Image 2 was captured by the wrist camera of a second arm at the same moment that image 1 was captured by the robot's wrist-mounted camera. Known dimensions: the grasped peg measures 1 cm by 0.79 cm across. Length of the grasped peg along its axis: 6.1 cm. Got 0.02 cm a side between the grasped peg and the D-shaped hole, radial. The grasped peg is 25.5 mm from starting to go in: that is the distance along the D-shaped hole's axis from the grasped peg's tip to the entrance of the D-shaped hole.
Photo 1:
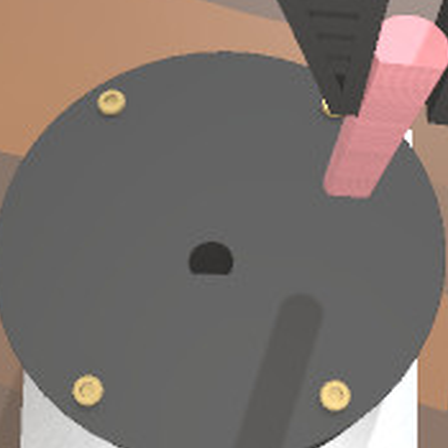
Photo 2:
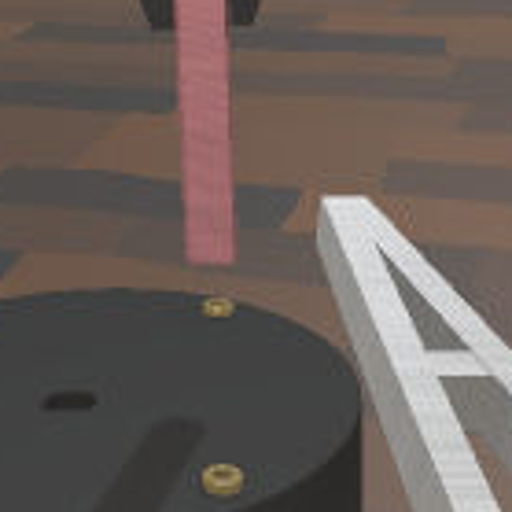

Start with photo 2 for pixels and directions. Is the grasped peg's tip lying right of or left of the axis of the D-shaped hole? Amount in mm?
Right, 29 mm

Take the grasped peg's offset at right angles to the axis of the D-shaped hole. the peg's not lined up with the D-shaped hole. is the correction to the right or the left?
to the left

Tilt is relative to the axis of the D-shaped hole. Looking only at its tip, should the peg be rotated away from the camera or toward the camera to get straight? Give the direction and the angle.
Toward the camera, 7.6°

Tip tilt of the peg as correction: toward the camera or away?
As correction, the tip should be tilted 7.6° toward the camera.

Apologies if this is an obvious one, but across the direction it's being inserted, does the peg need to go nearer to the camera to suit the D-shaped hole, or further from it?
nearer

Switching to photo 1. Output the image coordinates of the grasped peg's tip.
(348, 183)

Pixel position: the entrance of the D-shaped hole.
(210, 261)

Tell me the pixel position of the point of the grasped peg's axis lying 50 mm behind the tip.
(395, 82)

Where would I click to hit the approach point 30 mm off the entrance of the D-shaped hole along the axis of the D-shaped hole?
(203, 212)

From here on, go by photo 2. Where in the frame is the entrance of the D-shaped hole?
(69, 402)

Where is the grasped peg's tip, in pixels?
(212, 256)

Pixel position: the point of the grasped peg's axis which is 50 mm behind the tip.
(201, 8)

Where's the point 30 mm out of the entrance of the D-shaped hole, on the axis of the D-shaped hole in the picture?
(58, 256)

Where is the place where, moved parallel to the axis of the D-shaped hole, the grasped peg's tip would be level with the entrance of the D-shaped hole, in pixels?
(217, 378)

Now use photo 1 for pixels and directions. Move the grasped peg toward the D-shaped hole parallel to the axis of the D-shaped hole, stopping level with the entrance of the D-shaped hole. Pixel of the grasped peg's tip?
(333, 228)

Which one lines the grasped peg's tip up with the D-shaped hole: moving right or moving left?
Left
